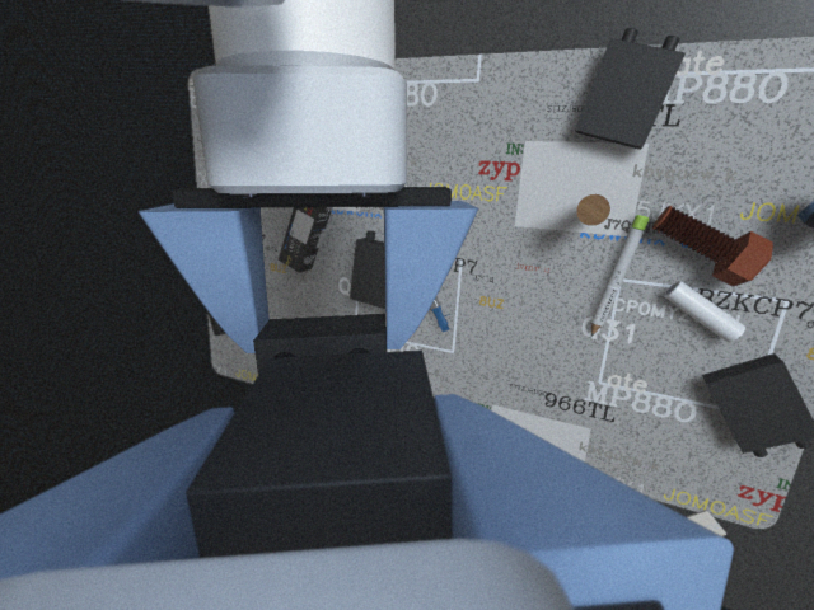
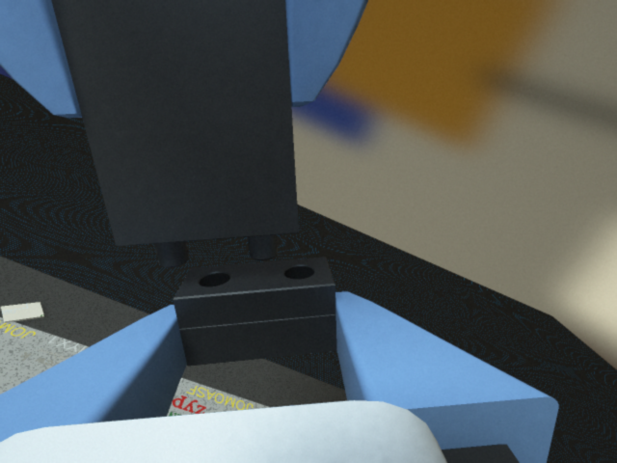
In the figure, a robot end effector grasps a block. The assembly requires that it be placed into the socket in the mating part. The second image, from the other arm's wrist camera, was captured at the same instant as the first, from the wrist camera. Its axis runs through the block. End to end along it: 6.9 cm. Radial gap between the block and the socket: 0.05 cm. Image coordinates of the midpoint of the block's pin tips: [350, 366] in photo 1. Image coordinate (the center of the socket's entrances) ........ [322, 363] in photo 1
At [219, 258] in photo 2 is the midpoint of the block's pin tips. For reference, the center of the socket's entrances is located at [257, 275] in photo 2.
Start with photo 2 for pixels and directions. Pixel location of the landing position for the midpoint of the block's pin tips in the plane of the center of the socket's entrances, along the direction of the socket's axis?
[222, 280]
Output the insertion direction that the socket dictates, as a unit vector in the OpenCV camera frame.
[0.05, 0.94, 0.34]
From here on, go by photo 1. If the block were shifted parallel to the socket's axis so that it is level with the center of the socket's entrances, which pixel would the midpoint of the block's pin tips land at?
[351, 357]
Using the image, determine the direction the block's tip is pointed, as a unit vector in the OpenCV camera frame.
[-0.06, -0.28, 0.96]
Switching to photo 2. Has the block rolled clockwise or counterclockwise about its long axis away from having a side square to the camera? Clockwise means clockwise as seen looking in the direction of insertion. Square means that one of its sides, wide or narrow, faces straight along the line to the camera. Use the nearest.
Clockwise
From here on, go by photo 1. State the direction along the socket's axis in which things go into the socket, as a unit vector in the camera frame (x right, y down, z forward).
[-0.06, -0.28, 0.96]
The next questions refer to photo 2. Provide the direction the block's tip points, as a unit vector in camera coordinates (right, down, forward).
[0.05, 0.94, 0.34]
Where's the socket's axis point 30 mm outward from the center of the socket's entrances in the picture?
[246, 179]
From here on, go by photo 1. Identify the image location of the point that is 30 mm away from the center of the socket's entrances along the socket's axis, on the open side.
[309, 406]
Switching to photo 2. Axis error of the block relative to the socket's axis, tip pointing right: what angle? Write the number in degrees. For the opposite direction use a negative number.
-0.4
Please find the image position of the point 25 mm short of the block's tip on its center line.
[207, 175]
